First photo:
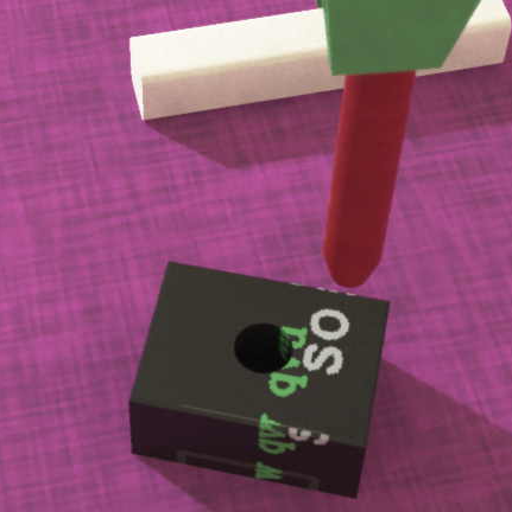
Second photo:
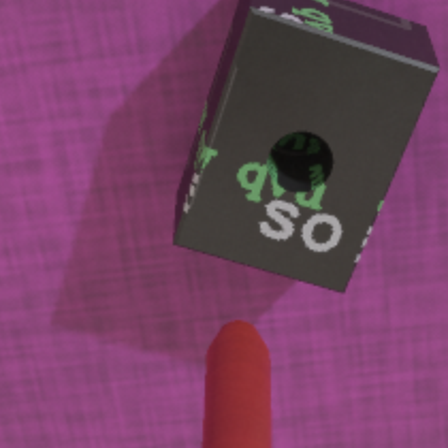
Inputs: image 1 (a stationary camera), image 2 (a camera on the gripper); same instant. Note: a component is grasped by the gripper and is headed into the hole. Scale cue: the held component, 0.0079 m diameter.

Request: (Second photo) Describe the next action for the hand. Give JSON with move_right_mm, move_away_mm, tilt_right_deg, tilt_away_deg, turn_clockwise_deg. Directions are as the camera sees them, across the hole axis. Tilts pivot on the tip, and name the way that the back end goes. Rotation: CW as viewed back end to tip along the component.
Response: {"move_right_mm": 9.3, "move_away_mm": -8.7, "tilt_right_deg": 1, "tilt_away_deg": 0, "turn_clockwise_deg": 0}
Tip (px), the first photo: (349, 272)
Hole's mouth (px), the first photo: (263, 348)
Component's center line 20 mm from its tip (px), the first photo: (363, 181)
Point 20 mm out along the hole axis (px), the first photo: (269, 274)
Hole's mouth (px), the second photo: (300, 162)
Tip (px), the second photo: (238, 338)
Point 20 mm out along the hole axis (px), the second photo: (306, 228)
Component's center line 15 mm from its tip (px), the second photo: (237, 406)
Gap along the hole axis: 32 mm
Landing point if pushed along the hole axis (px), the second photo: (237, 222)
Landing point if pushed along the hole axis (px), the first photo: (331, 392)
